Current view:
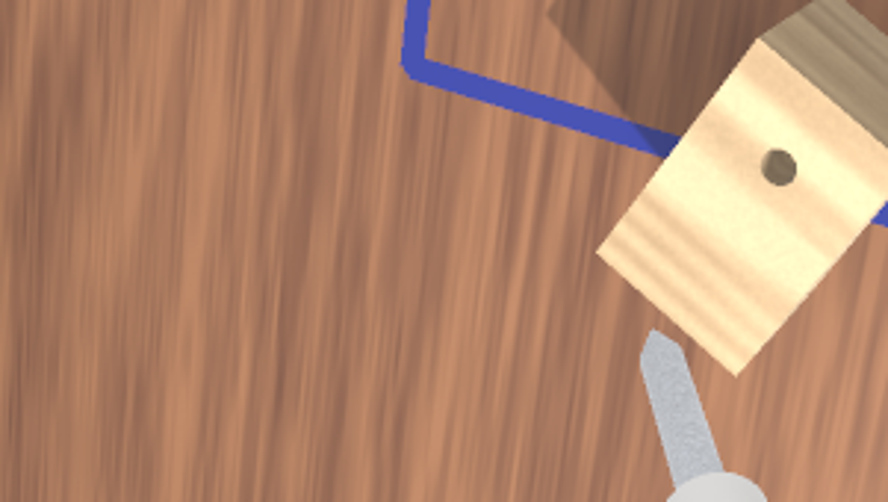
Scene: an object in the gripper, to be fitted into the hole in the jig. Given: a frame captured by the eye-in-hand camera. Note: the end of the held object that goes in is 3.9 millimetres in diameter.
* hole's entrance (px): (778, 167)
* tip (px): (653, 332)
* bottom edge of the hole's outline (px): (778, 186)
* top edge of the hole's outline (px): (778, 148)
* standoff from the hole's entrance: 34.9 mm
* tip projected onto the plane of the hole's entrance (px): (790, 202)

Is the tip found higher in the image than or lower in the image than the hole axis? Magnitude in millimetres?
lower, 3.9 mm

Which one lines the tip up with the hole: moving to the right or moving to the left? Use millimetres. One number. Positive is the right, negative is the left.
-1.3

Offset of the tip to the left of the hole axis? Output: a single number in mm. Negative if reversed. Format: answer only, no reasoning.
-1.3
